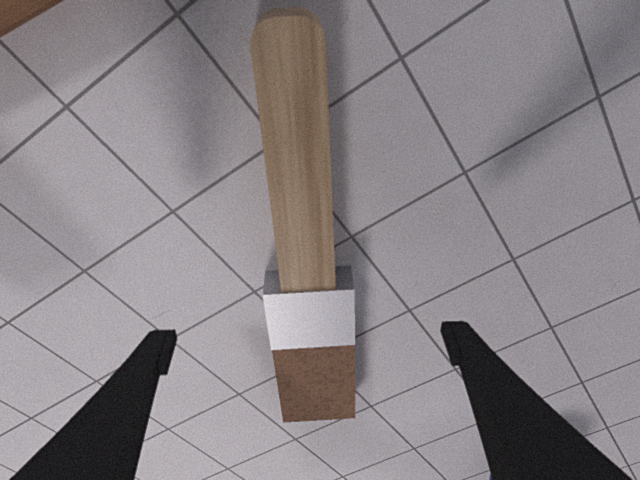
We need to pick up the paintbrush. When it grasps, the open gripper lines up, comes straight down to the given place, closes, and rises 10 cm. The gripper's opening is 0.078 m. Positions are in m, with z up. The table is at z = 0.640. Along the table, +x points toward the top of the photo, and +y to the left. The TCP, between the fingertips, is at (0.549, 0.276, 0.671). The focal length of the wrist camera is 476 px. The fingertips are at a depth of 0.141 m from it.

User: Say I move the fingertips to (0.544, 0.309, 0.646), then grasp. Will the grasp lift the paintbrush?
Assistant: No.

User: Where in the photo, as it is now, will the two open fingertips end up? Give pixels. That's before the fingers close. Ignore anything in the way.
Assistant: (98, 293) and (327, 287)

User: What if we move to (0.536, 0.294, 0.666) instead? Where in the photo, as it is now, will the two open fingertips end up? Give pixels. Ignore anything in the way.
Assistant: (131, 353) and (376, 345)

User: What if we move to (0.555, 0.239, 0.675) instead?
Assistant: (304, 324) and (575, 316)

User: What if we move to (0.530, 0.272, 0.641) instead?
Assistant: (214, 311) and (424, 305)

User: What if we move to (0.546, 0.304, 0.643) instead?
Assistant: (115, 284) and (341, 278)

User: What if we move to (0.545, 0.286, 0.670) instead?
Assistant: (148, 341) and (407, 333)

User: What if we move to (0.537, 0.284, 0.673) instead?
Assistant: (158, 366) and (412, 358)

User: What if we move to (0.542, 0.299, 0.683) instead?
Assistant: (89, 384) and (367, 375)
